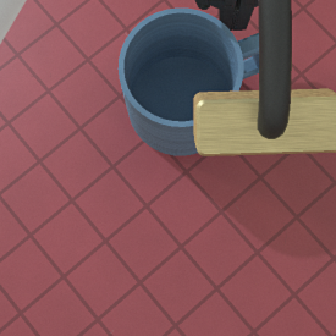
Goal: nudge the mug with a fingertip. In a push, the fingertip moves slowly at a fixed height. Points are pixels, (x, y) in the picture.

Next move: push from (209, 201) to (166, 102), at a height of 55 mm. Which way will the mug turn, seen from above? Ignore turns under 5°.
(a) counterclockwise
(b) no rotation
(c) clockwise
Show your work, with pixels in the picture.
In the picture, it goes mostly up.
The center of mass is at (188, 86). Projected to the push's height, it's at (189, 77).
The push's line passes left of the center of mass.
Pushing up, left of the center of mass, turns it clockwise.
Answer: c
